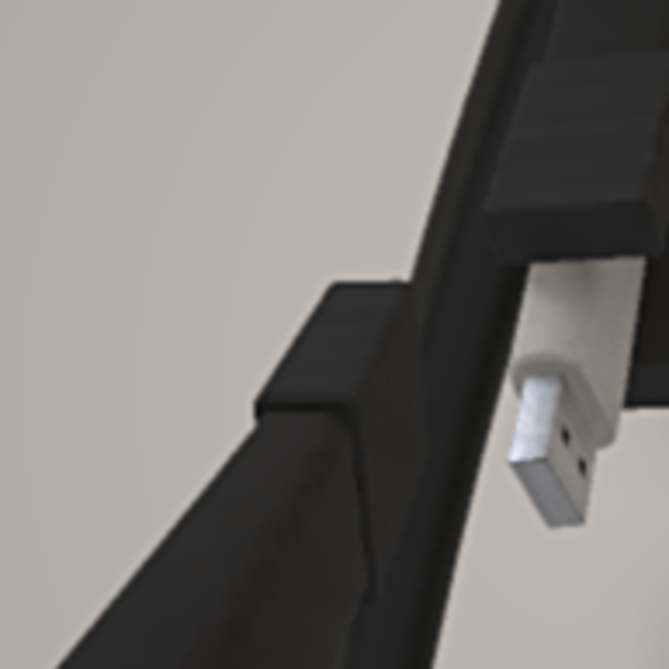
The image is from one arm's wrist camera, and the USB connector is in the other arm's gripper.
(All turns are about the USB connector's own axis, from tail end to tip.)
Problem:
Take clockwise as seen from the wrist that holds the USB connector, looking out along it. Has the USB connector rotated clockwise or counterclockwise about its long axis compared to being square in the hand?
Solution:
Clockwise
